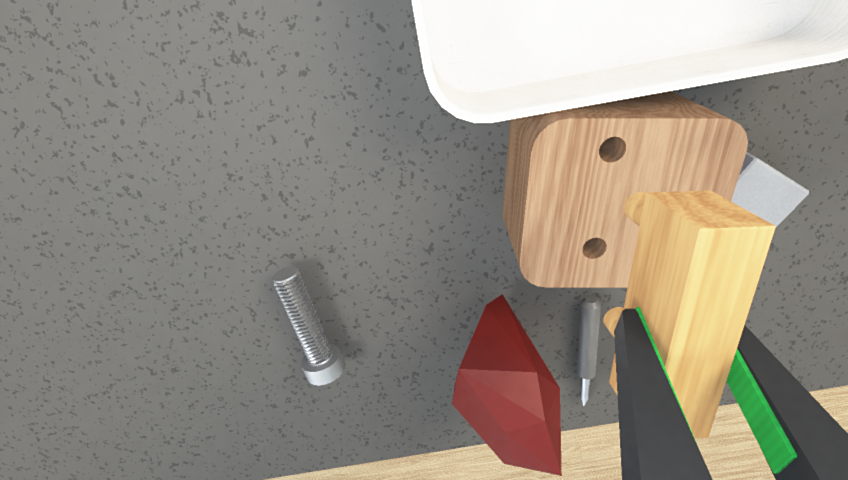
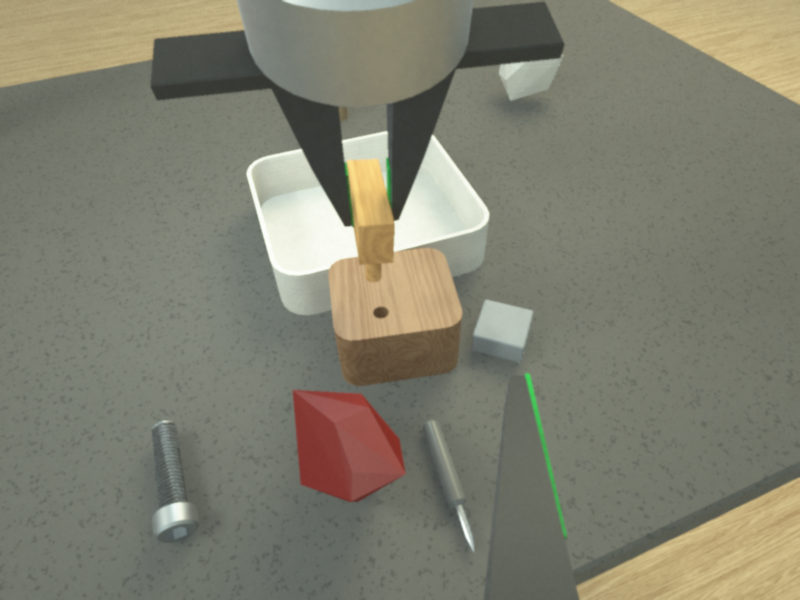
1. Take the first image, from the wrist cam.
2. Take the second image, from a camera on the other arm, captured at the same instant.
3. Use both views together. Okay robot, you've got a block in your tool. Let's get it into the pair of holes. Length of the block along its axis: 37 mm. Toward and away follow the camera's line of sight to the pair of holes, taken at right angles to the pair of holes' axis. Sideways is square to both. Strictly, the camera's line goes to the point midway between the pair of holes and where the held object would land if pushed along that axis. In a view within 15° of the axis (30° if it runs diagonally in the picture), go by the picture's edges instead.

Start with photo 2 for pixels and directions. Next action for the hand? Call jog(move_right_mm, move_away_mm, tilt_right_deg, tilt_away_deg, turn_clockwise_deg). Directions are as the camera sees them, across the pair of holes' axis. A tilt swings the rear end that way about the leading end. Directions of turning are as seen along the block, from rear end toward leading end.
jog(2.4, 5.5, -4, -4, 0)
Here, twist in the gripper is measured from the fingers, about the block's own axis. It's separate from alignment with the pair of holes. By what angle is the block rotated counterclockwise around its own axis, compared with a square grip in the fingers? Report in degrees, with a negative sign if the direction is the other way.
0
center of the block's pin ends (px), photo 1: (625, 263)
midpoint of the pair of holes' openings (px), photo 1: (603, 201)
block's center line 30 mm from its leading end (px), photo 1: (687, 327)
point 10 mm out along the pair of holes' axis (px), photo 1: (613, 214)
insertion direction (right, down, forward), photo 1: [-0.01, -0.47, 0.88]
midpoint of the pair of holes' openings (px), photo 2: (376, 288)
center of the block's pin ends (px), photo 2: (368, 254)
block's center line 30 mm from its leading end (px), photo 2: (369, 202)
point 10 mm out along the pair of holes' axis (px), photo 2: (375, 275)
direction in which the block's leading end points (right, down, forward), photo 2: [-0.04, 0.72, 0.69]
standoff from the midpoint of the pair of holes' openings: 30.0 mm
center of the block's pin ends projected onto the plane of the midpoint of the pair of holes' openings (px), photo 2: (372, 296)
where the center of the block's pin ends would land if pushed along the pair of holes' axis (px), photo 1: (591, 216)
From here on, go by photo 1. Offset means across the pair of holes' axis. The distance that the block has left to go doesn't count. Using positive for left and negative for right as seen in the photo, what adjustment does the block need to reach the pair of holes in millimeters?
-5.5 mm
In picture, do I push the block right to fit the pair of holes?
Yes
